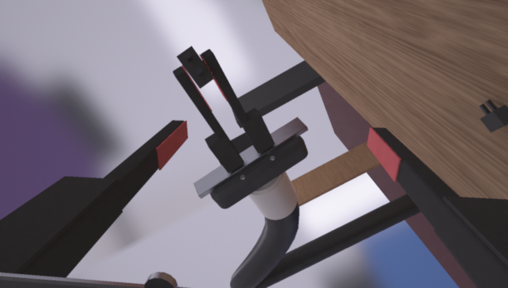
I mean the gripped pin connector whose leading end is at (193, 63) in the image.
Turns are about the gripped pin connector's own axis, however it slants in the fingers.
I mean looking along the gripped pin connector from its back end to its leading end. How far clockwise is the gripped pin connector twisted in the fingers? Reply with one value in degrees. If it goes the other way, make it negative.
+4
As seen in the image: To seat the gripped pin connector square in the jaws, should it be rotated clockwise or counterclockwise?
clockwise
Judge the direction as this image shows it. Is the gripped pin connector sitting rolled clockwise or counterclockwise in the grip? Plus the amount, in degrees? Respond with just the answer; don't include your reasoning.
4° counterclockwise
